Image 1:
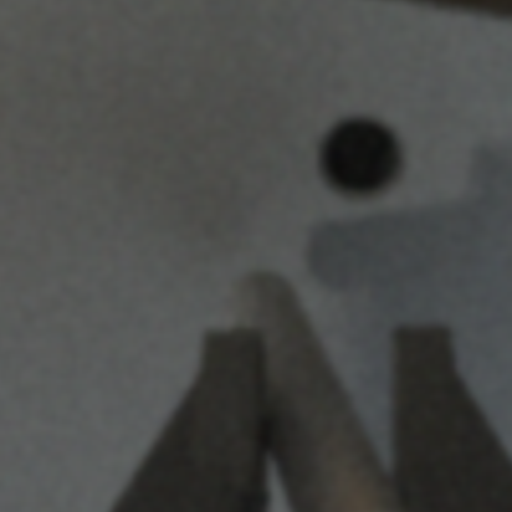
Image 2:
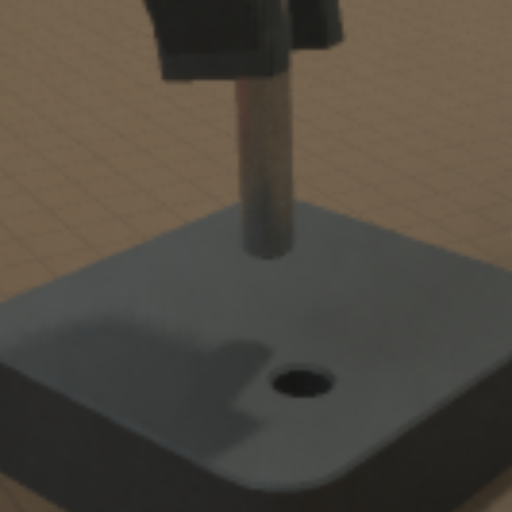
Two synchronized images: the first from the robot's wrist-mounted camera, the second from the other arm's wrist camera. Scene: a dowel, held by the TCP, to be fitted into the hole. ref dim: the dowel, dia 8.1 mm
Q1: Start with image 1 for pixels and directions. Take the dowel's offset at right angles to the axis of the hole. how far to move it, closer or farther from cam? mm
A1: closer, 12.6 mm

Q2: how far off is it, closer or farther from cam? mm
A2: farther, 12.6 mm

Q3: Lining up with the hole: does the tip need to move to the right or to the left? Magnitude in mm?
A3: right, 9.8 mm

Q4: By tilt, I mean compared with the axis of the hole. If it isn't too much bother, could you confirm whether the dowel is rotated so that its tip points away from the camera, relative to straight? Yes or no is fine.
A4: Yes

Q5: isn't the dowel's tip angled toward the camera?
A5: no

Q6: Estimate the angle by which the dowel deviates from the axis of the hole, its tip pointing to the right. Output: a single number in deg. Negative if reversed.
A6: -10

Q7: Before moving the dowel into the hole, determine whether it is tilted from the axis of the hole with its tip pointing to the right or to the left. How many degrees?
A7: left, 10°

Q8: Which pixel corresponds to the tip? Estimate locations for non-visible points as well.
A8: [260, 307]

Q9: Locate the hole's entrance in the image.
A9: [361, 158]

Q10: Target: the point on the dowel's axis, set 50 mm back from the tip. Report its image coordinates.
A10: [341, 498]

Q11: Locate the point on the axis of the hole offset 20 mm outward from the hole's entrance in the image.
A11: [363, 214]

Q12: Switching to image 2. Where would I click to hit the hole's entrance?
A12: [301, 379]

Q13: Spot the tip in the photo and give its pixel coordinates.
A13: [268, 245]

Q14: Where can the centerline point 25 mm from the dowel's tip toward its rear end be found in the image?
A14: [263, 100]

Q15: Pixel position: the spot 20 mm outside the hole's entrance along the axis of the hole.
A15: [304, 249]

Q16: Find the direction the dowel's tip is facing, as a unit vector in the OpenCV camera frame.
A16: [0.03, 0.93, 0.38]

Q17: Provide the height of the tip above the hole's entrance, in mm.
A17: 13.8 mm

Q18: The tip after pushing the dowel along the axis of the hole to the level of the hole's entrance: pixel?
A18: [267, 329]

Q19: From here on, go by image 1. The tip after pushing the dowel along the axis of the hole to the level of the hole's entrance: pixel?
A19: [266, 263]
